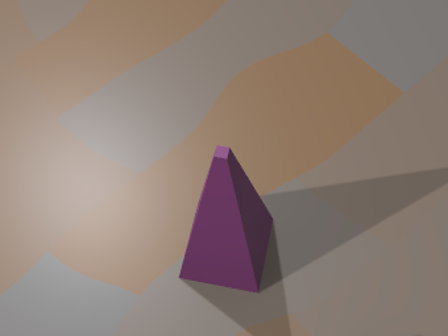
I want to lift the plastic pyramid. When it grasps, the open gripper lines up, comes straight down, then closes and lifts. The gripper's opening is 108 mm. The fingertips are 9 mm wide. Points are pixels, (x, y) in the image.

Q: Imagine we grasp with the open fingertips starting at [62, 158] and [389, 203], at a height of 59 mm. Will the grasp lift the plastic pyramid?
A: Yes.
